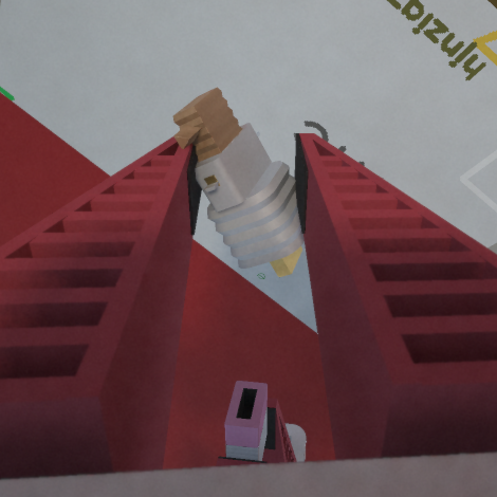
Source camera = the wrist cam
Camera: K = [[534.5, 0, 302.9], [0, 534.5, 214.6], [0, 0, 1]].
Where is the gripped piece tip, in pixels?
(291, 263)
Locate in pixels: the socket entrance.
(247, 403)
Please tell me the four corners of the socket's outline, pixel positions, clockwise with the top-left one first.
(244, 388), (256, 389), (250, 418), (236, 417)
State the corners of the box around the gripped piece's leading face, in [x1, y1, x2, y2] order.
[279, 250, 302, 277]
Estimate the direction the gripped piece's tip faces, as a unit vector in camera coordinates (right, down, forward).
[0.45, 0.81, 0.37]
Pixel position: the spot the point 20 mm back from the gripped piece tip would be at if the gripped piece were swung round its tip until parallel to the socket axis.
(293, 195)
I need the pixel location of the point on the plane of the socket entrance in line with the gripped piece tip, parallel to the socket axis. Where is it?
(285, 407)
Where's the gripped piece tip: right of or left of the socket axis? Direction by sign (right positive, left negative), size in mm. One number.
12.2
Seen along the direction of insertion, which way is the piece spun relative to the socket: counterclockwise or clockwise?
It's spun clockwise.
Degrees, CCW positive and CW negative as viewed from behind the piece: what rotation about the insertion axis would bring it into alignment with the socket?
10°
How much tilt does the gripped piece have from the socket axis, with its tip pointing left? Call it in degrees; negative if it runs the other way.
-29
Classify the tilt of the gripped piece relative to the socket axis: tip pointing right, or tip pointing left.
right
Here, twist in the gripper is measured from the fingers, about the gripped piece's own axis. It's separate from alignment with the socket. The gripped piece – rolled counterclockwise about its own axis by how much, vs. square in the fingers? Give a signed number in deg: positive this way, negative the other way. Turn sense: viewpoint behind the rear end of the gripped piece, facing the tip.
-23
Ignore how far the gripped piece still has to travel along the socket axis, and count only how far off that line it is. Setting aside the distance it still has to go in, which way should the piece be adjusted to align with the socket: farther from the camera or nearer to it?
Farther
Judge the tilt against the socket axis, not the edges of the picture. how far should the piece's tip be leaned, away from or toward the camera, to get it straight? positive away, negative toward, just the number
+6°
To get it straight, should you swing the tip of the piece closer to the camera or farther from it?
farther
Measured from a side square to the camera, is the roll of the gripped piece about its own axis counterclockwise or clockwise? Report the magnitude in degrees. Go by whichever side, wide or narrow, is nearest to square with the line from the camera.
32° clockwise
